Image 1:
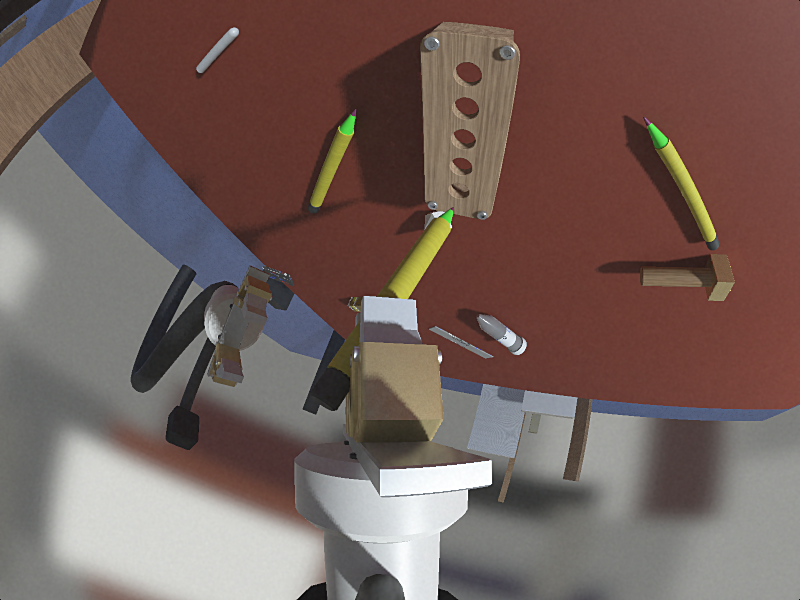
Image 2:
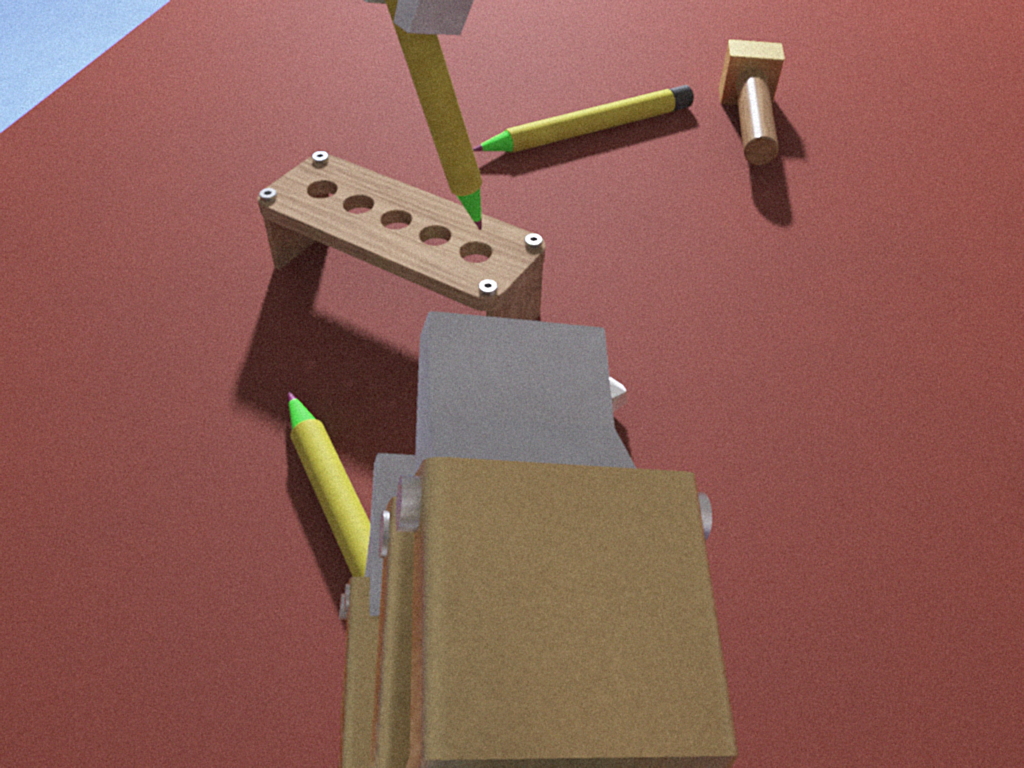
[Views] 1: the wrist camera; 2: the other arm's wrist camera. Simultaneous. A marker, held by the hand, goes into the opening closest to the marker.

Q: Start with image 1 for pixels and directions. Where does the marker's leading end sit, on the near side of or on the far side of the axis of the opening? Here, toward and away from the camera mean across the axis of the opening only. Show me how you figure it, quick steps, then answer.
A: Image 1: leading end at (453, 207), opening at (458, 191)
Image 2: leading end at (480, 229), opening at (475, 251)
Let g be the gap along the axis, d the offset away from image 1's camera, and s the offset to the right in image 1
s ≈ -0.5 mm
In image 1 it looks 10.1 mm out along the axis: 0.67 g + 0.74 d = 10.1
In image 2 it looks 8.0 mm out along the axis: 0.78 g - 0.41 d + 0.47 s = 8.0
Solving: g = 12.0 mm, d = 2.8 mm
=> Far side
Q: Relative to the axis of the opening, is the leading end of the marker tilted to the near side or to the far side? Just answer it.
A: Far side
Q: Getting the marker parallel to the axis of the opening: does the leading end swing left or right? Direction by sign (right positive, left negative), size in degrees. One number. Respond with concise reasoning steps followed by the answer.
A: Leading end at (453, 207)
50 mm back along its center line: (415, 263)
If it were straight, that would be at (431, 280)
The difference has a component of 20.0 px left
At about 2.15 px/mm, that's 20.0 / 2.15 = 9.3 mm
Its tail end leans asin(9.3 / 50) = 11° that way, so its leading end points right
=> -11
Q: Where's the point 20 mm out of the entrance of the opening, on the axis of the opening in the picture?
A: (452, 214)
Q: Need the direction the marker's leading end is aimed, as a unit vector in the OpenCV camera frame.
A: [0.46, -0.71, 0.54]
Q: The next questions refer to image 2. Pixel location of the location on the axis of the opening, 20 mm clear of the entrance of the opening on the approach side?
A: (475, 206)
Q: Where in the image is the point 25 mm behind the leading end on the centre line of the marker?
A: (461, 171)
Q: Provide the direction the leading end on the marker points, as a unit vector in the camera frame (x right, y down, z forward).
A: [0.22, 0.63, 0.74]
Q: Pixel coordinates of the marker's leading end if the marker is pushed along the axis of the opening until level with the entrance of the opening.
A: (480, 255)
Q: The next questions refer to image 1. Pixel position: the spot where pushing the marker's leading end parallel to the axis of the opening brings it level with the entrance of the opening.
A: (457, 194)
